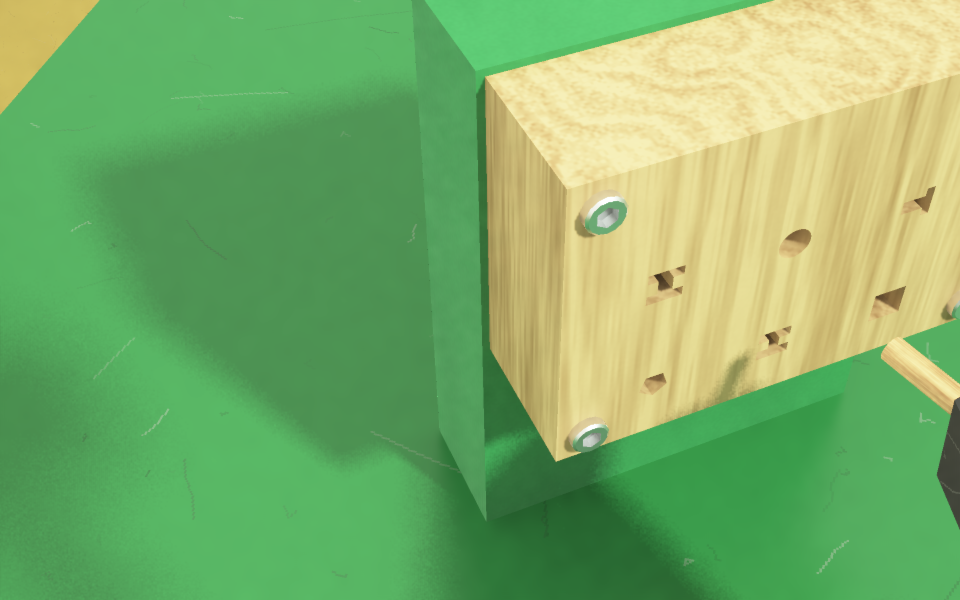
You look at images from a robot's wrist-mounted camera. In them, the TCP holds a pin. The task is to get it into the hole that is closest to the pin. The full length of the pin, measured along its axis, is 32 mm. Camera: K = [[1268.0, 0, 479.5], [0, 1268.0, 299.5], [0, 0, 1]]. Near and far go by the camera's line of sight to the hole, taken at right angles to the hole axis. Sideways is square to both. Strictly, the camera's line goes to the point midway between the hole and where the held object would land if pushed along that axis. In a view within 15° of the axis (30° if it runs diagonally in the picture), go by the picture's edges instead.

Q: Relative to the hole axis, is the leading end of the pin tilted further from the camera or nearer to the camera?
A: Nearer
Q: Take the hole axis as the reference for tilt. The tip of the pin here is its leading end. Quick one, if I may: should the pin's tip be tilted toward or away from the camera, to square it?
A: Away
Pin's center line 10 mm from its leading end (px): [943, 390]
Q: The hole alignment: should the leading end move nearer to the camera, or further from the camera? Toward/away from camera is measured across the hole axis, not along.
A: Nearer
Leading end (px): [891, 348]
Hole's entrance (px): [795, 243]
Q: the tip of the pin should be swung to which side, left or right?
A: right
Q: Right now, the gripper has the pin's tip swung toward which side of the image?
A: Left
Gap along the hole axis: 22 mm
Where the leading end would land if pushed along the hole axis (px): [808, 255]
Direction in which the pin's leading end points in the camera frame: [-0.57, -0.59, 0.58]
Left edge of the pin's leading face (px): [881, 358]
